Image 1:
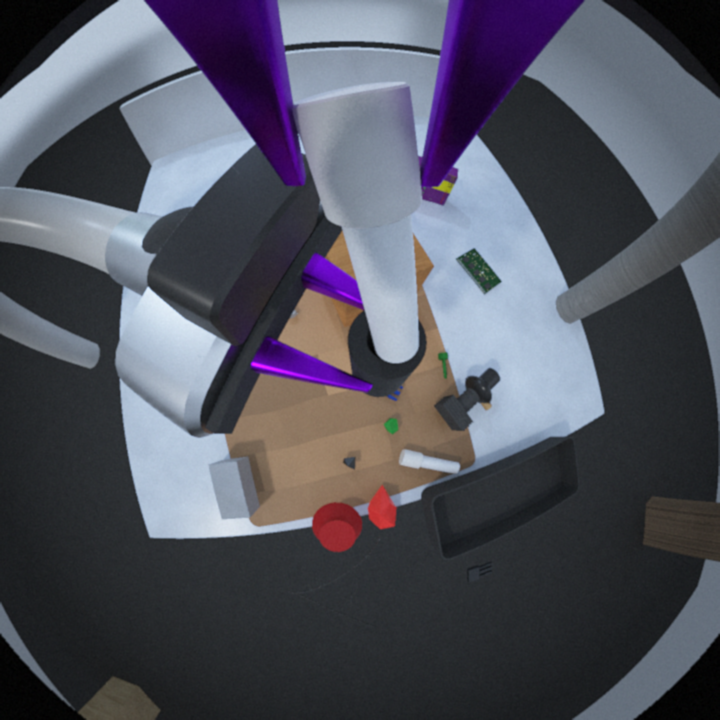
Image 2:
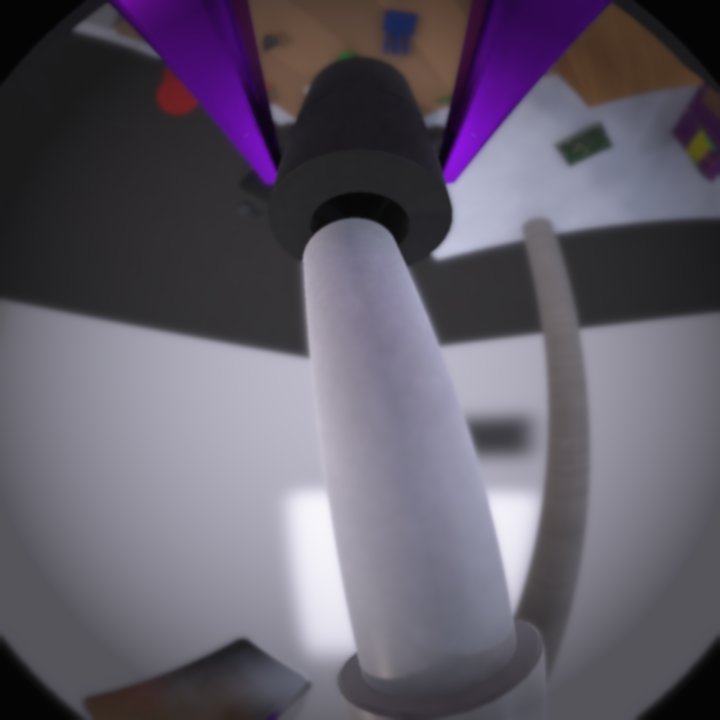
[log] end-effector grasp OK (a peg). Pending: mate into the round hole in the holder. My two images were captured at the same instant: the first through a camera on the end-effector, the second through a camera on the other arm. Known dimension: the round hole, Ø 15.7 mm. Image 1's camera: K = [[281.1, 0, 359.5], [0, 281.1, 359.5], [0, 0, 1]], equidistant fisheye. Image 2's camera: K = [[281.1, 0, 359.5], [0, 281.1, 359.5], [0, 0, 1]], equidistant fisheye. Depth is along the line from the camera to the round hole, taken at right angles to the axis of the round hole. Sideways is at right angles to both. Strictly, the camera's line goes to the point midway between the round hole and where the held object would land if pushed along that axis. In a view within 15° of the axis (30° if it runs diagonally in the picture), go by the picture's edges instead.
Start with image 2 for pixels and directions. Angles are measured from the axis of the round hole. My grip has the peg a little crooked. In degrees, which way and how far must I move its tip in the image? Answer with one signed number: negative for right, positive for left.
-9°
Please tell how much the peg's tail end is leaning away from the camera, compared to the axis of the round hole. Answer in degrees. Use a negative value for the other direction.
-17
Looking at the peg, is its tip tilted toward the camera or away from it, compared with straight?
away
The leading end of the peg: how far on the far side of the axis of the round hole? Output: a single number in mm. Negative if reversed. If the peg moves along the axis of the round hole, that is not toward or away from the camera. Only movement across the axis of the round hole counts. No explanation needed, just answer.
4.1
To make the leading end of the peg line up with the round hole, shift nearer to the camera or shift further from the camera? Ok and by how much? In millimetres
nearer, 4.1 mm
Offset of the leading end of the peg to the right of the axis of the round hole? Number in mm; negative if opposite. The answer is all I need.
-1.6
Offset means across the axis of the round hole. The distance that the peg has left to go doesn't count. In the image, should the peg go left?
No
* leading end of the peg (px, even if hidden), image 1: x=397, y=346
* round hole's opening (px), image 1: x=387, y=339
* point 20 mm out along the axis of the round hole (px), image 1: x=393, y=317
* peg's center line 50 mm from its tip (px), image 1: x=376, y=223
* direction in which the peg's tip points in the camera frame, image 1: [0.19, 0.50, 0.84]
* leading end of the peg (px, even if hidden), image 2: x=349, y=254
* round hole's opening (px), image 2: x=360, y=228
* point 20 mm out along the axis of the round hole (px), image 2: x=360, y=349
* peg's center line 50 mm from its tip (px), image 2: x=431, y=616
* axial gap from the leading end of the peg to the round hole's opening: 2.2 mm
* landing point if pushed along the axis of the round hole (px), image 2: x=349, y=243
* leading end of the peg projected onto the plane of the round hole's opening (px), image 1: x=396, y=348
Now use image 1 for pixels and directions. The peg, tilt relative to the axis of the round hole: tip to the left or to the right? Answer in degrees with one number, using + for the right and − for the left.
16
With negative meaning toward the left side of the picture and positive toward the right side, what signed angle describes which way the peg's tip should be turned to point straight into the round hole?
-16°
